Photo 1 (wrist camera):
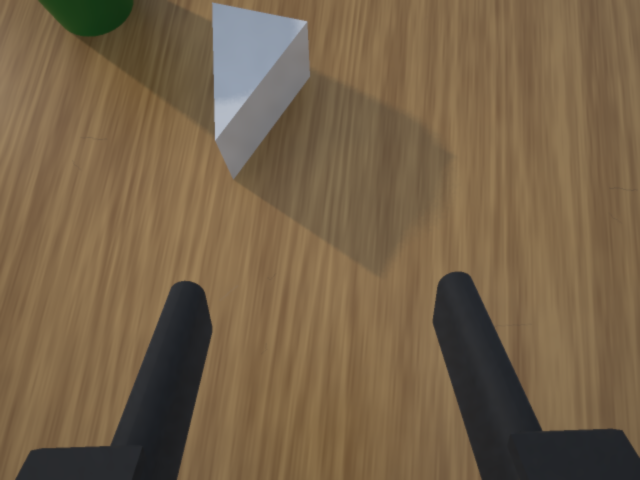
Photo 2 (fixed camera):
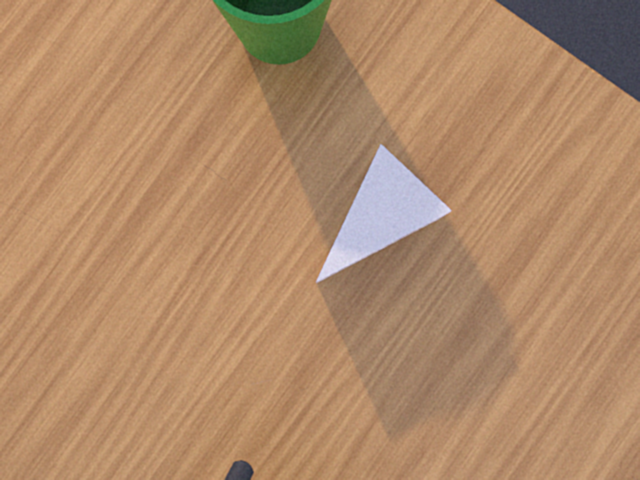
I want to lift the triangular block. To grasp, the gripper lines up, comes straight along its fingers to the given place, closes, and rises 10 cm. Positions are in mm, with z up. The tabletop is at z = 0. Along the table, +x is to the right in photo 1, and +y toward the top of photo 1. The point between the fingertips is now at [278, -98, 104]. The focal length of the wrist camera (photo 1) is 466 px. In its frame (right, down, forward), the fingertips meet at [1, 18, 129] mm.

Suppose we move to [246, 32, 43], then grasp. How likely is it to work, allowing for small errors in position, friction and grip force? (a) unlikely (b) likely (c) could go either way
c

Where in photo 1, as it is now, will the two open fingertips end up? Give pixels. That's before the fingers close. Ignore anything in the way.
[191, 55] and [320, 51]

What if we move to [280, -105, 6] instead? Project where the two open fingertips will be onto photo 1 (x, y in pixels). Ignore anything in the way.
[262, 351] and [392, 346]

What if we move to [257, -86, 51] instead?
[191, 296] and [348, 291]

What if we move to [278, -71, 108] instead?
[212, 212] and [430, 205]

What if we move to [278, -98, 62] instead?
[235, 323] and [406, 317]

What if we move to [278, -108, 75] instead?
[228, 351] and [415, 345]

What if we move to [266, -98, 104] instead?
[168, 307] and [391, 299]

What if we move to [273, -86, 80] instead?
[214, 281] and [401, 274]
